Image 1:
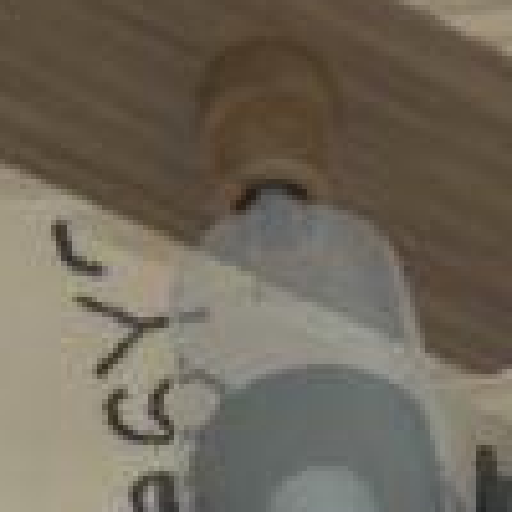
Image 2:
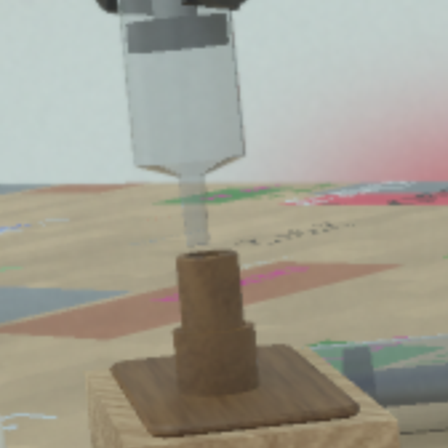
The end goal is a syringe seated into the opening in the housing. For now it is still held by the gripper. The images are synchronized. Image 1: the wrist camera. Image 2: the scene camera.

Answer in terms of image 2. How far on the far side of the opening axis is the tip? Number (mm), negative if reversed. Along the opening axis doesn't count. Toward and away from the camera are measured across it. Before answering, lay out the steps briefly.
Image 2: tip at [198, 245], opening at [206, 253]
Image 1: tip at [273, 209], opening at [274, 215]
Let g be the gap along the axis, d the offset away from image 2's camera, and s the offset to the right in image 2
s ≈ -1.5 mm
In image 2 it looks 1.9 mm out along the axis: 0.99 g + 0.12 d = 1.9
In image 1 it looks 0.0 mm across the axis (right is positive): 0.78 d - 0.63 s = 0.0
Solving: g = 2.1 mm, d = -1.2 mm
Answer: -1.2
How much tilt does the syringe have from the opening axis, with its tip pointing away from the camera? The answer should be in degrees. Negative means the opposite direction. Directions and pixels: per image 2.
-4
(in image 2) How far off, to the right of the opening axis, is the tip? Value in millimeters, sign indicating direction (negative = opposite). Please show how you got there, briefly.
Tip at [198, 245], opening at [206, 253]
Gap along the axis ≈ 2.1 mm
Pushed straight in, it lands at [199, 255]
Its miss has a component of 7.4 px to the left
Scale that way ≈ 4.94 px/mm
Offset = 7.4 / 4.94 = 1.5 mm
Answer: -1.5
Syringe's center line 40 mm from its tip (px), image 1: [313, 462]
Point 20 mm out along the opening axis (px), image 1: [279, 321]
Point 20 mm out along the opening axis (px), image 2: [197, 156]
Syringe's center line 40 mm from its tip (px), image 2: [178, 48]
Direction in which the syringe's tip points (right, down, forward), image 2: [0.10, 1.00, -0.01]
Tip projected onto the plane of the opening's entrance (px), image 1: [273, 199]
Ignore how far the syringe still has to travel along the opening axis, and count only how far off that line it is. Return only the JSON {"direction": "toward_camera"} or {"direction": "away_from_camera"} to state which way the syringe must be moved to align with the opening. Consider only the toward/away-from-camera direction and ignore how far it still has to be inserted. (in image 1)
{"direction": "away_from_camera"}
